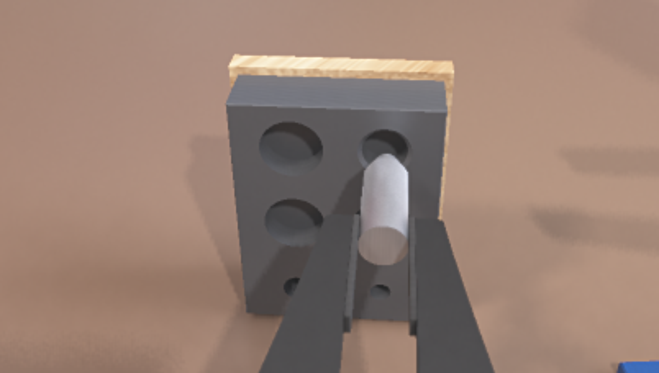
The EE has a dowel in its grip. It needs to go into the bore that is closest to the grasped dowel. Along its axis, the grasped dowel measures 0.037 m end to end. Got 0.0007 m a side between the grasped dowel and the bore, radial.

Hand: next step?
Shift the dowel 1 mm to the left and 1 mm away from the viewer. Then guide it straight in.

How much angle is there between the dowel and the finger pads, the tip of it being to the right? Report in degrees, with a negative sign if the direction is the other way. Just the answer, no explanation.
0

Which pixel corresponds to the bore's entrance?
[384, 152]

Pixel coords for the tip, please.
[386, 162]

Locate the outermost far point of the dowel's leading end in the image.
[385, 171]

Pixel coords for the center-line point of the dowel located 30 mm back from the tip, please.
[383, 228]

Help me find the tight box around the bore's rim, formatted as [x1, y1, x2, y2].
[361, 133, 407, 171]

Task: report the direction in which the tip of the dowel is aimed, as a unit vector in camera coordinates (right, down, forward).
[0.06, -0.51, 0.86]

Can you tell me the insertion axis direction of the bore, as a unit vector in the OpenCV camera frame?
[0.06, -0.51, 0.86]

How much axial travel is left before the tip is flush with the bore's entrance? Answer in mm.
7 mm

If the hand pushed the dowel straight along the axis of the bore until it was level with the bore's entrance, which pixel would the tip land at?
[386, 149]
